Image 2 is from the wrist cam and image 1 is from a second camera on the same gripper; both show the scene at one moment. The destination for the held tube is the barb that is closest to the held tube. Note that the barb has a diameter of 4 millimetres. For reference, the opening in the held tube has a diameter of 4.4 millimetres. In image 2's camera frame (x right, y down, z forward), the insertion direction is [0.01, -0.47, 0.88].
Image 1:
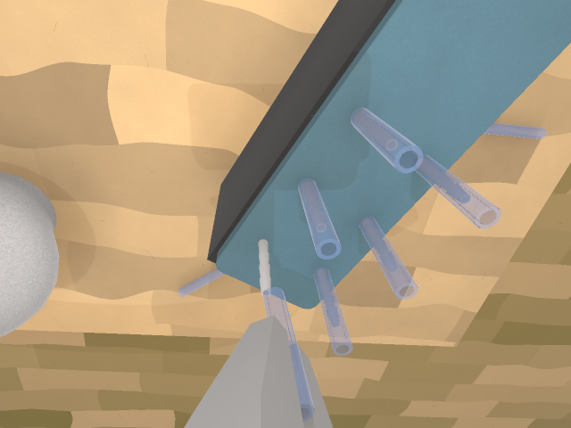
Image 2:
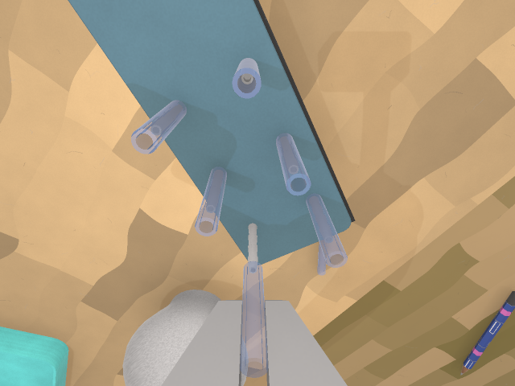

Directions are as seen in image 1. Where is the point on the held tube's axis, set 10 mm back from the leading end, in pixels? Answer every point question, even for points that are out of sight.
(278, 317)

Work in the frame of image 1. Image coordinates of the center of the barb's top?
(265, 293)

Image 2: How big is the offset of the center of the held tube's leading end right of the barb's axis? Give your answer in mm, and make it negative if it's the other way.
0.0

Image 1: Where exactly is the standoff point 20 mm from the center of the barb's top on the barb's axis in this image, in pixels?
(268, 343)

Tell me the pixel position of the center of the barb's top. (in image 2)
(252, 270)

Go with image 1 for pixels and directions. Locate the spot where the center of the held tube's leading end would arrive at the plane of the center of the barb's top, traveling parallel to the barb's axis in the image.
(273, 289)

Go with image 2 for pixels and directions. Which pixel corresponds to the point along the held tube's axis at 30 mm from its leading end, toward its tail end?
(253, 336)

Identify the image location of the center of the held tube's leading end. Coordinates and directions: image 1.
(273, 294)

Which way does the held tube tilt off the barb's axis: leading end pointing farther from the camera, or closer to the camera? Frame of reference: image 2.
farther

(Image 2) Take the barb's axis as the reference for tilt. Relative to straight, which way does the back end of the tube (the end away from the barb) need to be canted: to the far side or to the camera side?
Far side

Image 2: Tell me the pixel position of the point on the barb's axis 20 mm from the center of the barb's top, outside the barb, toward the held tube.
(253, 314)

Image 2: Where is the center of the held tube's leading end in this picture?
(253, 268)

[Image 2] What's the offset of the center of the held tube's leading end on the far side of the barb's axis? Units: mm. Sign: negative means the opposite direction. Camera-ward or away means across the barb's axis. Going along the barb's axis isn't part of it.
-2.7

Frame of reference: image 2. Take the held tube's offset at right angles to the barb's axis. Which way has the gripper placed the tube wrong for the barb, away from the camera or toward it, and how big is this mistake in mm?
Toward the camera, 2.7 mm.

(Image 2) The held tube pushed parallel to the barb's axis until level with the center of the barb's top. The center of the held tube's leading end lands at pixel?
(253, 264)

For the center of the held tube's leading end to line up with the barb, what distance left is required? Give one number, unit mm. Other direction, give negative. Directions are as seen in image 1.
+2.4

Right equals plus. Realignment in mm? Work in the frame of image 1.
-2.4 mm

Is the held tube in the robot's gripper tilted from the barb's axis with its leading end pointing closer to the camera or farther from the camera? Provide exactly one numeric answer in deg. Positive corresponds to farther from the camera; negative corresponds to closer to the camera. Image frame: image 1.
+2
